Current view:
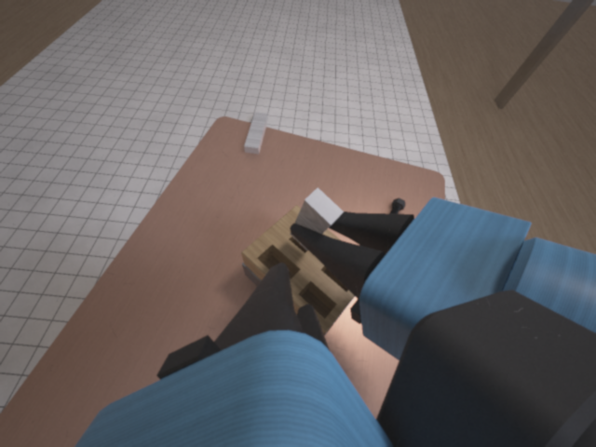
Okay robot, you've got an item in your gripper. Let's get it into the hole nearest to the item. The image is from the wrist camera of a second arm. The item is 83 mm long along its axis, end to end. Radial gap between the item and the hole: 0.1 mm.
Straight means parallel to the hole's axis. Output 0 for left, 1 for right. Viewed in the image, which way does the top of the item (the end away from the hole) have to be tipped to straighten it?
0
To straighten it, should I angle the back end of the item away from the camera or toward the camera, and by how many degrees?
Away from the camera, 13 degrees
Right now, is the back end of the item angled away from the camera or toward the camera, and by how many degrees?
Toward the camera, 13 degrees
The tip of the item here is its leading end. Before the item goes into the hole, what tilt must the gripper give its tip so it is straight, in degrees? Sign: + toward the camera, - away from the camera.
+13°
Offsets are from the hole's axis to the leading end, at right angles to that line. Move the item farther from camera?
Yes
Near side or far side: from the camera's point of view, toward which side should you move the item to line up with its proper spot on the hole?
Far side
